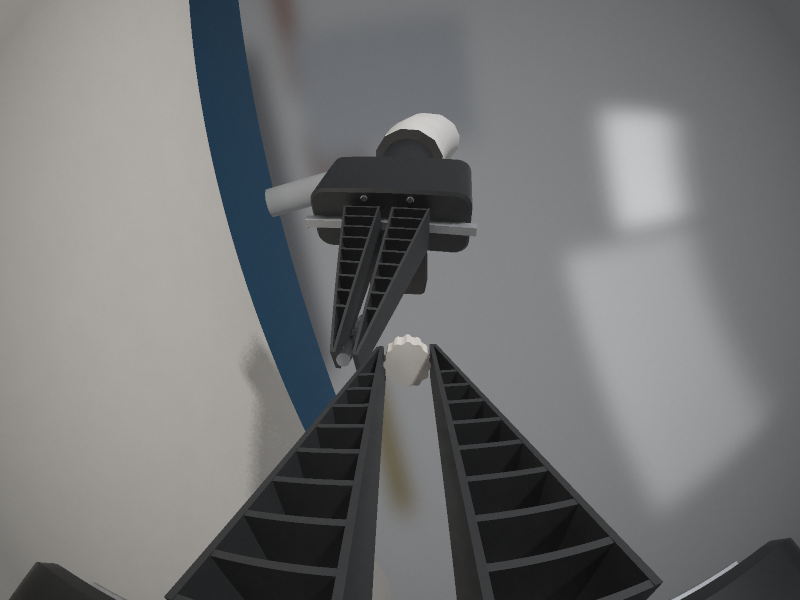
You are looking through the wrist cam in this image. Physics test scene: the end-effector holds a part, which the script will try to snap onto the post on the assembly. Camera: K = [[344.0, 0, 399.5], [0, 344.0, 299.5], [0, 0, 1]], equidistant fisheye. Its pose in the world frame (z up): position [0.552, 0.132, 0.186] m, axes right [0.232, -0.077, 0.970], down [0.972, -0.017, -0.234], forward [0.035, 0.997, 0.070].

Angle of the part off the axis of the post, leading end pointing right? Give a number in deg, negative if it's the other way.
0

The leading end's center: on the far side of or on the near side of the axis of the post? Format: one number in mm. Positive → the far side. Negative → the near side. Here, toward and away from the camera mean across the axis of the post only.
-12.2

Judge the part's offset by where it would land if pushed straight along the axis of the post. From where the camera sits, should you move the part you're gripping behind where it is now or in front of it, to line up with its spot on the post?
Behind

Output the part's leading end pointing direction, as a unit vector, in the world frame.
[-0.08, 0.99, 0.11]

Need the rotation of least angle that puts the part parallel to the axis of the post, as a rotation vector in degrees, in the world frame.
[0, 0, 0]
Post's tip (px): (343, 360)
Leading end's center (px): (407, 356)
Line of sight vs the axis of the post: 20°
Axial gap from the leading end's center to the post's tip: 5.0 mm
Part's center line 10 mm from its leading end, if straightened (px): (407, 362)
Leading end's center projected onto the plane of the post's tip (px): (407, 353)
